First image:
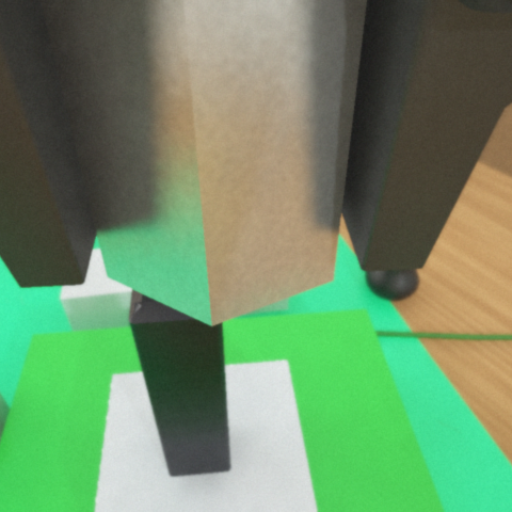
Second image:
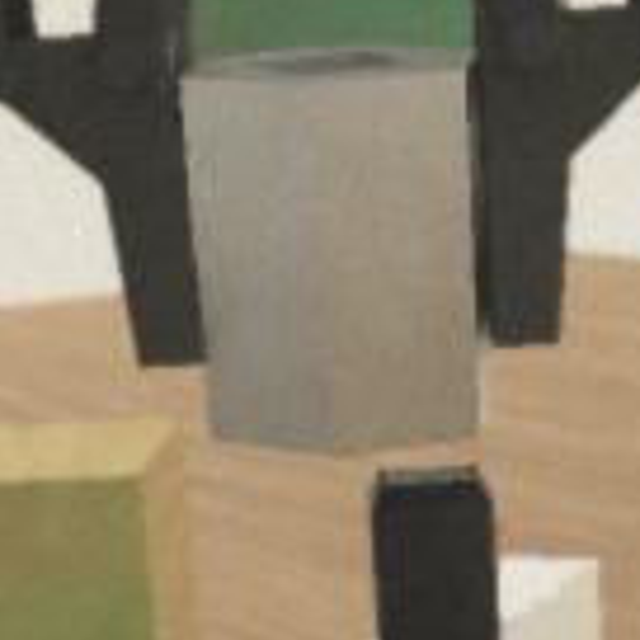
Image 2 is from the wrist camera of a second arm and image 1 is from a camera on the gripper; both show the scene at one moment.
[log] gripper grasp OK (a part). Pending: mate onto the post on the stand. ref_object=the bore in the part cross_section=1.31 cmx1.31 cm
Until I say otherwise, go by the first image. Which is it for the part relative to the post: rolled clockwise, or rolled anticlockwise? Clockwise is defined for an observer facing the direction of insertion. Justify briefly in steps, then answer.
Across its leading end, its midline runs from [115, 276] to [316, 214]
Matched to the post, that would run from [112, 251] to [333, 235]
So it's rolled about 22° anticlockwise
=> anticlockwise
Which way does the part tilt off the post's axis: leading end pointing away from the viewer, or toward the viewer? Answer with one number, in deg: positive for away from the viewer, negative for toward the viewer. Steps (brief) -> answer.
Leading end at [224, 243]
20 mm back along its center line: [215, 91]
If it were straight, that would be at [217, 97]
The difference has a component of 6.8 px away from the viewer
At about 3.92 px/mm, that's 6.8 / 3.92 = 1.7 mm
Its rear end leans asin(1.7 / 20) = 5° that way, so its leading end points toward the viewer
=> -5
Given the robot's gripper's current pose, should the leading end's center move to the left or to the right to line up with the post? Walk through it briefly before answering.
Leading end at [224, 243], post at [174, 277]
Gap along the axis ≈ 6.1 mm
Pushed straight on, it lands at [225, 276]
Its miss has a component of 50.9 px to the right
Scale that way ≈ 7.1 px/mm
Offset = 50.9 / 7.1 = 7.2 mm
=> left
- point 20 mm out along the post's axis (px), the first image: [155, 150]
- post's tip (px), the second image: [428, 474]
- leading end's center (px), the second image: [354, 419]
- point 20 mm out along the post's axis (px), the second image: [416, 277]
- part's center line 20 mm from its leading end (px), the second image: [342, 220]
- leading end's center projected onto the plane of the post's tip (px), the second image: [358, 478]
